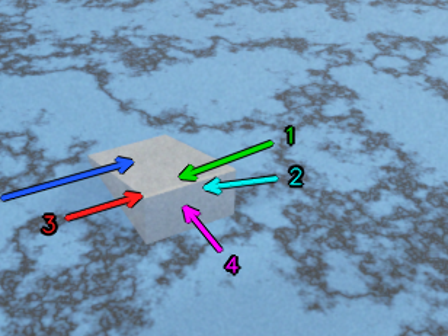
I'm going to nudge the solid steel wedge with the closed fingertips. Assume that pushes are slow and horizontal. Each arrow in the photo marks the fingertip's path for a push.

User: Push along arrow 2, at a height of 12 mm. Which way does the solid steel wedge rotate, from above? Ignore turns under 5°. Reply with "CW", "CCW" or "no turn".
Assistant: CW

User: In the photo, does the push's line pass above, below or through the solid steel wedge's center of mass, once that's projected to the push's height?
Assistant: Below it

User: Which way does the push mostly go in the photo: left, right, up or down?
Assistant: left
